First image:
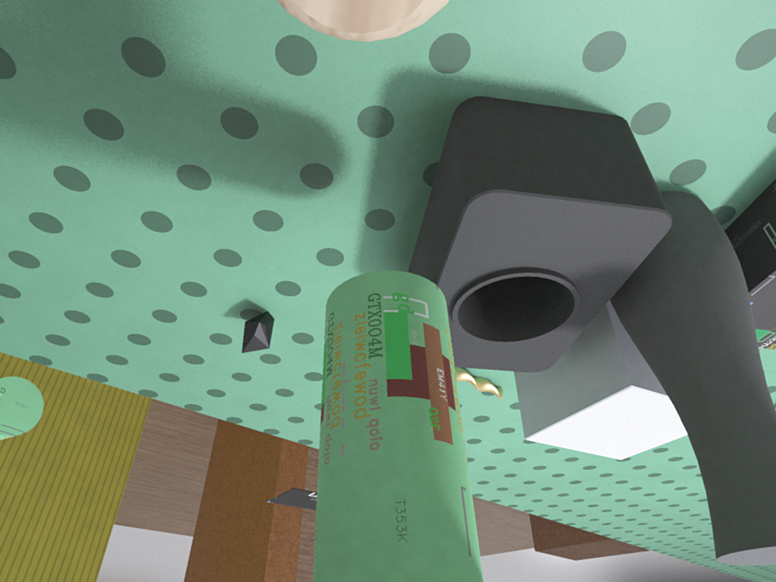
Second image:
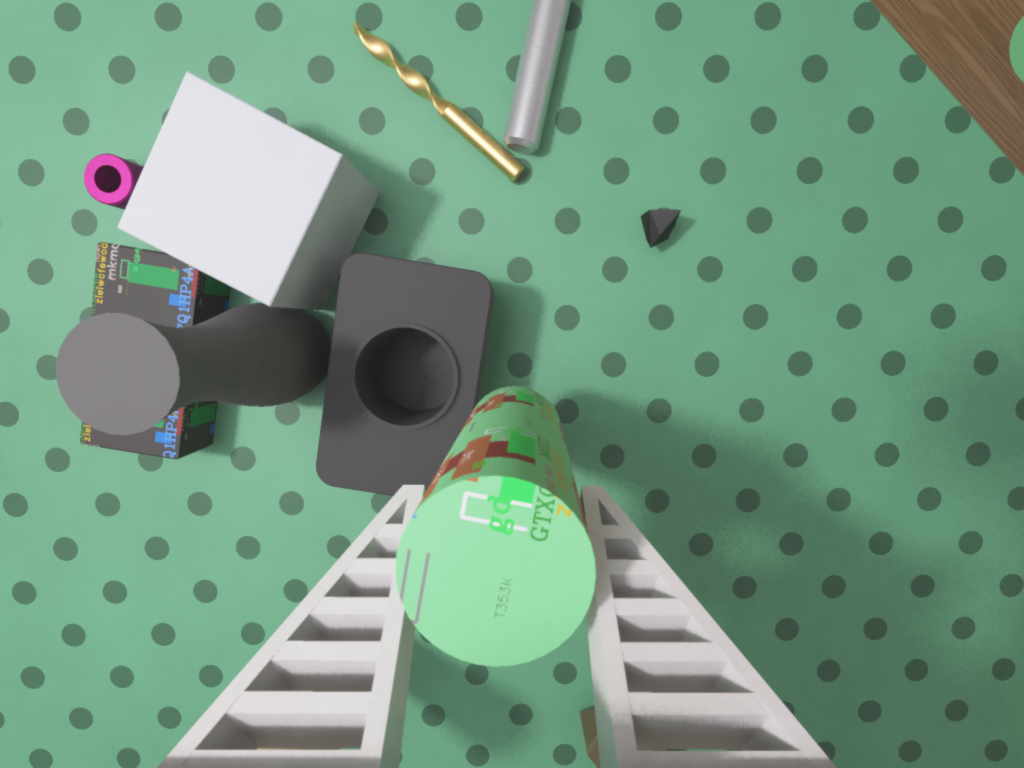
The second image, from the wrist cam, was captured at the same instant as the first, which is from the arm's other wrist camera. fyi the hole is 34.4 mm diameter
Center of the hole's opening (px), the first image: (515, 312)
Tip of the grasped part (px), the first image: (386, 309)
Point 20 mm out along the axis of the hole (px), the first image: (525, 371)
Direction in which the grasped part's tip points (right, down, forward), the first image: [-0.04, -0.79, 0.61]
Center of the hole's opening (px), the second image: (404, 376)
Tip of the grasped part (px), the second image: (514, 432)
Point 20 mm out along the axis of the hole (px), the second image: (392, 383)
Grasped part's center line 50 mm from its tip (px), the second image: (508, 475)
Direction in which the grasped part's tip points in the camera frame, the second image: [0.03, -0.13, 0.99]
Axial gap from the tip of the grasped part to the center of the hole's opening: 11.0 mm
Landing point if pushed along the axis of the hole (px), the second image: (514, 426)
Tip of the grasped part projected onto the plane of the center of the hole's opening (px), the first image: (386, 276)

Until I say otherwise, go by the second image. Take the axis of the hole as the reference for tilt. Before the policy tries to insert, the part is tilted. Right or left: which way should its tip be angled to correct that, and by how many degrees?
Left, 2 degrees

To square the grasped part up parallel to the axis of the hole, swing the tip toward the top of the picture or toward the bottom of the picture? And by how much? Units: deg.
Down, 1°

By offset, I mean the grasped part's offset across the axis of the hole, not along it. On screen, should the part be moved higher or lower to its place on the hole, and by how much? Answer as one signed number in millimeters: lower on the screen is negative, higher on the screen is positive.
+17.4 mm

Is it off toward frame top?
No

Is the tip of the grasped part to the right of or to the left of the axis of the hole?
Right

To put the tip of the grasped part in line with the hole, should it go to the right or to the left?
Left

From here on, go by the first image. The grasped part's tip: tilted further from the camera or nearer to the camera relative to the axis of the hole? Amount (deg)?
Further, 1°
